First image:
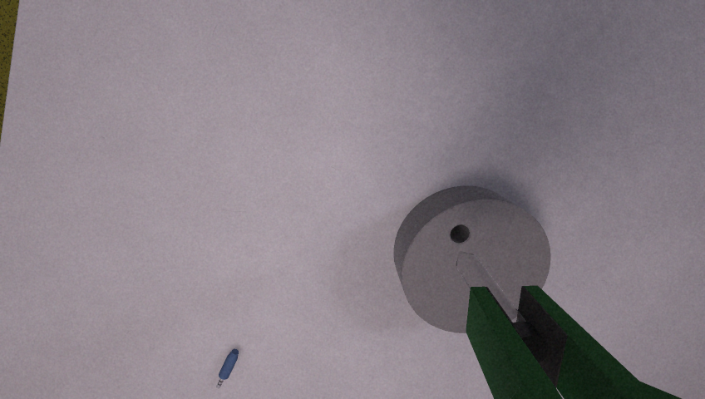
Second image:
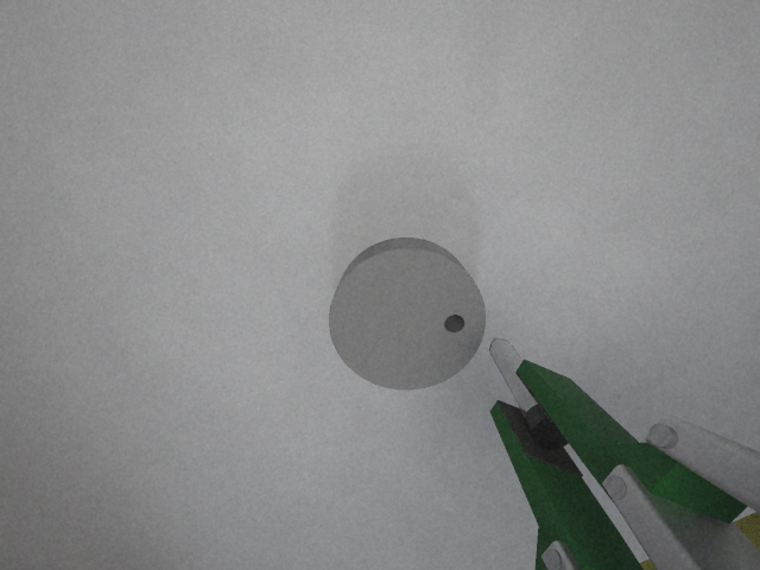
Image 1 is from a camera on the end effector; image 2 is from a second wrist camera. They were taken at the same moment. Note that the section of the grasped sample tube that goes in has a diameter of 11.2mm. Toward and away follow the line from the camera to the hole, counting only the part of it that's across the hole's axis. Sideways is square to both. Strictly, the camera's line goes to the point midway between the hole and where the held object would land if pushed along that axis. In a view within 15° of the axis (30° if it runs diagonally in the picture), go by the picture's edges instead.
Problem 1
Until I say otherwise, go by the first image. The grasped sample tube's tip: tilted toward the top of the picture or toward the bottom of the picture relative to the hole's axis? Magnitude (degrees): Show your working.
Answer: Tip at (460, 253)
20 mm back along its center line: (474, 274)
If it were straight, that would be at (476, 273)
The difference has a component of 1.3 px toward the bottom of the picture
At about 1.92 px/mm, that's 1.3 / 1.92 = 0.7 mm
Its rear end leans asin(0.7 / 20) = 2° that way, so its tip points toward the top of the picture
Answer: 2° up
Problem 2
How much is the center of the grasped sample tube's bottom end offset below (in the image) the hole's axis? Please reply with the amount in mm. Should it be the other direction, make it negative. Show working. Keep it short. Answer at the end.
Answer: Tip at (460, 253), hole at (460, 234)
Gap along the axis ≈ 39.1 mm
Pushed straight in, it lands at (438, 225)
Its miss has a component of 10.0 px toward the top of the picture
Scale that way ≈ 1.45 px/mm
Offset = 10.0 / 1.45 = 6.9 mm
Answer: -6.9
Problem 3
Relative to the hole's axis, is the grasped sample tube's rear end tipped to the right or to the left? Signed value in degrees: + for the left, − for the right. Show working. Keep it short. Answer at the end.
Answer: Tip at (460, 253)
20 mm back along its center line: (474, 274)
If it were straight, that would be at (476, 273)
The difference has a component of 0.9 px to the left
At about 2.11 px/mm, that's 0.9 / 2.11 = 0.4 mm
Its rear end leans asin(0.4 / 20) = 1° that way, so its tip points to the right
Answer: 1
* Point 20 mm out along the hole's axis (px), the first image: (472, 248)
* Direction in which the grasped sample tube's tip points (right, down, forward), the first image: [-0.03, -0.34, 0.94]
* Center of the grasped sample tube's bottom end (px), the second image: (495, 339)
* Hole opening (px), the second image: (454, 324)
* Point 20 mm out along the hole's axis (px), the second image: (461, 339)
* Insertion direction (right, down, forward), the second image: [0.02, -0.34, 0.94]
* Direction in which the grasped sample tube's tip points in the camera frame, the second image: [0.05, -0.30, 0.95]
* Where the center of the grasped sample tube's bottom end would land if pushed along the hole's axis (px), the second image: (476, 309)
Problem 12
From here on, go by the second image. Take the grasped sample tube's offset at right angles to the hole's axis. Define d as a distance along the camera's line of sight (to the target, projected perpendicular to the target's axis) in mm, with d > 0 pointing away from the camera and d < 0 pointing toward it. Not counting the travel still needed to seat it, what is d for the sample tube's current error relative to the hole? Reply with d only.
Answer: -3.3
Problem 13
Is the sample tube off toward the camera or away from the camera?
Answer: toward the camera
